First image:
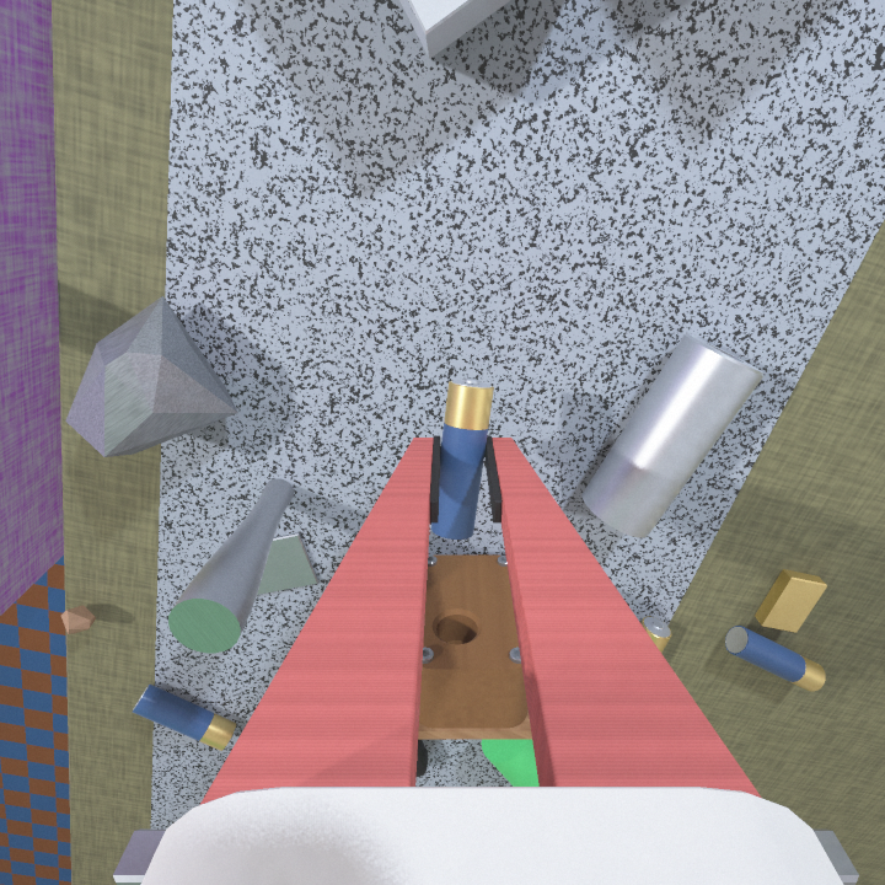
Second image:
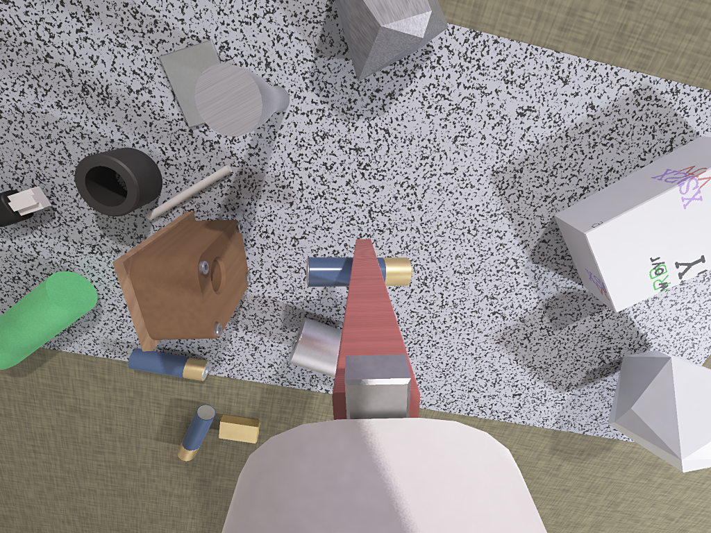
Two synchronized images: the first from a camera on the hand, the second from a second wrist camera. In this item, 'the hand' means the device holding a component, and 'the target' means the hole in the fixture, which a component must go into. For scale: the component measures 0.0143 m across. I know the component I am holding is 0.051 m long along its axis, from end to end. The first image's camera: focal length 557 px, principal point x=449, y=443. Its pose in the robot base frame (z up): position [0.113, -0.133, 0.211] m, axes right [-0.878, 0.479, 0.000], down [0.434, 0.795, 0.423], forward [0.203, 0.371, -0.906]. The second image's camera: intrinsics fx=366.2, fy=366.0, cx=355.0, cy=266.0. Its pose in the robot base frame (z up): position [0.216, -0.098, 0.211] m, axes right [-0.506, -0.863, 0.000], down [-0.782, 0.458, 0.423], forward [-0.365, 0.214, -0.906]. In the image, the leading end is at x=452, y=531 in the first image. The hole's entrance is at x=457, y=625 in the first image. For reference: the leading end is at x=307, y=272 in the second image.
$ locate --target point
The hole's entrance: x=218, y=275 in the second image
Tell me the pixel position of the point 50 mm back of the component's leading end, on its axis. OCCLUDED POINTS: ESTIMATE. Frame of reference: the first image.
x=471, y=383
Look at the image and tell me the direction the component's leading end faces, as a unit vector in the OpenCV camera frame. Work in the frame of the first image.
[-0.12, 0.96, 0.23]
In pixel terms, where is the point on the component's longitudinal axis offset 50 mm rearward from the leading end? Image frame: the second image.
x=407, y=271
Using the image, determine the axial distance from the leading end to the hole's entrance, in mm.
43.7 mm
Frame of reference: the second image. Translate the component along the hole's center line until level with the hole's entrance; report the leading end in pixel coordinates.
x=215, y=274
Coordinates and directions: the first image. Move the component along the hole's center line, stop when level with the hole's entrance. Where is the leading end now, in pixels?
x=451, y=631
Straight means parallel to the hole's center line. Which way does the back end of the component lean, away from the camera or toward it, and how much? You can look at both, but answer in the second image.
Away from the camera, 13.3 degrees.
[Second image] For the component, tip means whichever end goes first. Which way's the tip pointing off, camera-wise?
Toward the camera.
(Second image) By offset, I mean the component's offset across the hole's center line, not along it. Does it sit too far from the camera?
No.
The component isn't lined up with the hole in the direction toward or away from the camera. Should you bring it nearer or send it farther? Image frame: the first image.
Farther
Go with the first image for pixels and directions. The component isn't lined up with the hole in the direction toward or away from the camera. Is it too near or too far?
Too near
